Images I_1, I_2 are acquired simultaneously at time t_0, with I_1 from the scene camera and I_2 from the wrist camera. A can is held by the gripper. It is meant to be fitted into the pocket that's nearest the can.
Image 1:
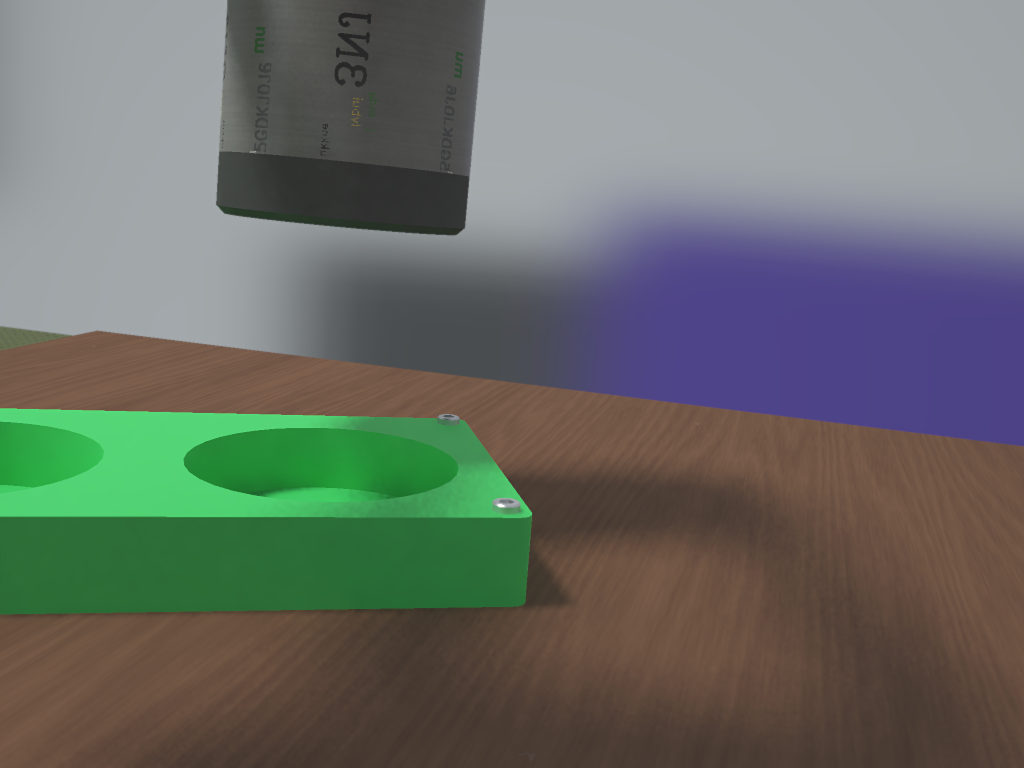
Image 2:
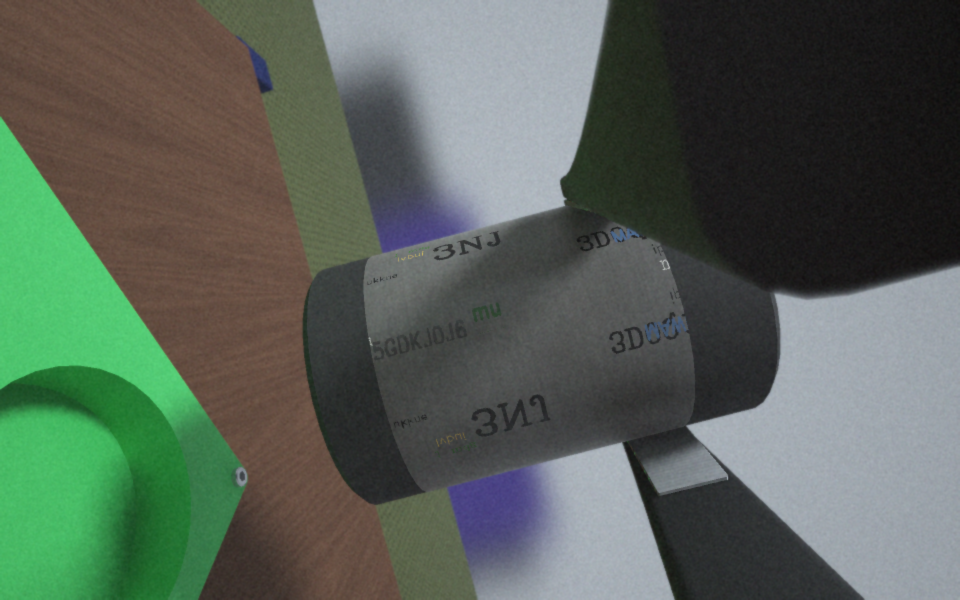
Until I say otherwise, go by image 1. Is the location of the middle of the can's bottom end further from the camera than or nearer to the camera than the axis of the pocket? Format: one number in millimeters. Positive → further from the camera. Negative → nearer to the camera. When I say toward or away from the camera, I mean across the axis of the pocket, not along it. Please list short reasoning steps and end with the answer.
Image 1: leading end at (342,223), pocket at (323,460)
Image 2: leading end at (350,384), pocket at (92,507)
Let g be the gap along the axis, d the offset away from image 1's camera, and s the offset to the right in image 1
s ≈ 2.0 mm
In image 1 it looks 62.5 mm out along the axis: 0.96 g + 0.27 d = 62.5
In image 2 it looks -14.7 mm across the axis (down is positive): -0.58 d + 0.81 s = -14.7
Solving: g = 57.2 mm, d = 28.1 mm
=> 28.1

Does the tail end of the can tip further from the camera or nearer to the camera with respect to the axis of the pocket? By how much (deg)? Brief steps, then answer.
If it were straight, the can would be seen about 86° from end-on
It's seen about 88° from end-on
Its tail end leans 88 - 86 = 2° further from the camera, so its leading end points nearer to the camera
=> 2° further

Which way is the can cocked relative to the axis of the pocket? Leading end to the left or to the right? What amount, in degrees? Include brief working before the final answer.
Leading end at (342,223)
50 mm back along its center line: (356,28)
If it were straight, that would be at (350,27)
The difference has a component of 5.6 px to the right
At about 3.95 px/mm, that's 5.6 / 3.95 = 1.4 mm
Its tail end leans asin(1.4 / 50) = 2° that way, so its leading end points to the left
=> 2° left
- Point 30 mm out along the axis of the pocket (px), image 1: (328,342)
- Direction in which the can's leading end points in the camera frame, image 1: [-0.10, 0.98, 0.15]
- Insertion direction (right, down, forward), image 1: [-0.07, 0.98, 0.20]
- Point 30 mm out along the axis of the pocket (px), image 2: (213,475)
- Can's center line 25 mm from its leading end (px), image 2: (438,361)
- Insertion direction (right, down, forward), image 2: [-0.96, 0.26, 0.06]
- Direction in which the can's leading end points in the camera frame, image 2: [-0.97, 0.25, 0.01]
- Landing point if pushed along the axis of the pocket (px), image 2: (159,435)
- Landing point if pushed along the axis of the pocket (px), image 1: (332,433)
